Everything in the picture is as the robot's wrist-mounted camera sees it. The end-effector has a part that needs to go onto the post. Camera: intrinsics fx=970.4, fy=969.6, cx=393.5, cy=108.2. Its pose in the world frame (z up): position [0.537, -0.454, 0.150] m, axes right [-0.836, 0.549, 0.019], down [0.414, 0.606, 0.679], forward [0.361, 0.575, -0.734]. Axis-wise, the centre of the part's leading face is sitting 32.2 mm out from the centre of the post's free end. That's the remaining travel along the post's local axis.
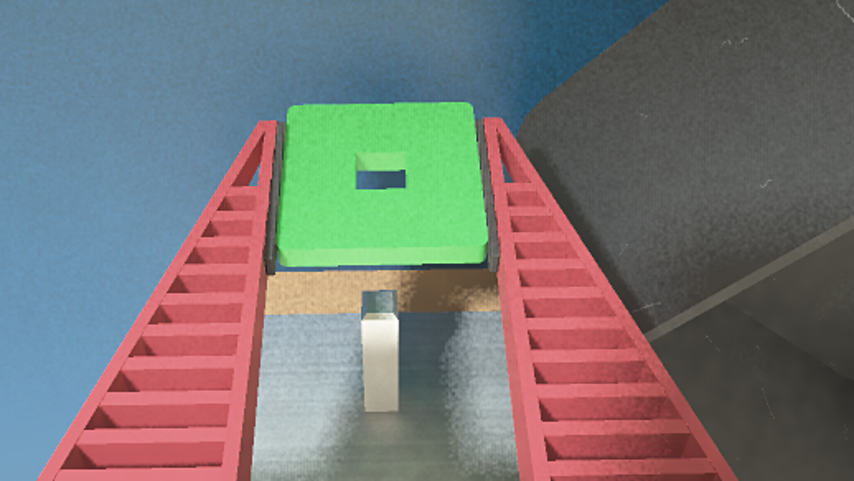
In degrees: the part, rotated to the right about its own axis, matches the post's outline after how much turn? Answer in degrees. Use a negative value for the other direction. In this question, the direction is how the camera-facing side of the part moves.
0
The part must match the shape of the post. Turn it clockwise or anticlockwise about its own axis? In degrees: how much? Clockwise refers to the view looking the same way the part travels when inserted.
0 deg
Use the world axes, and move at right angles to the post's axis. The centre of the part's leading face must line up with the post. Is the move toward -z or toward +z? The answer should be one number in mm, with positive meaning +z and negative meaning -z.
0.0
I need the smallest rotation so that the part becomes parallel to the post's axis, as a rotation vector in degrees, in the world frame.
[0, 0, 0]
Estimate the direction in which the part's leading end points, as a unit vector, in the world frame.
[0.54, 0.84, 0.00]
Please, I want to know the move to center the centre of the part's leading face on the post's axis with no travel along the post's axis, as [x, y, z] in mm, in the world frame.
[0.5, -0.4, 0.0]
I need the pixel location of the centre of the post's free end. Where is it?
[379, 302]
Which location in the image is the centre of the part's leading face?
[381, 188]
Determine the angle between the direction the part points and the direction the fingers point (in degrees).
90 deg
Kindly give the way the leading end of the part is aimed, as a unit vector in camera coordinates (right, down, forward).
[0.01, 0.73, 0.68]
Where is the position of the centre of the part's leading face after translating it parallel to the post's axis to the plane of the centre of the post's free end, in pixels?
[383, 302]
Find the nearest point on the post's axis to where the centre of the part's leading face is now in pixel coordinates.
[377, 188]
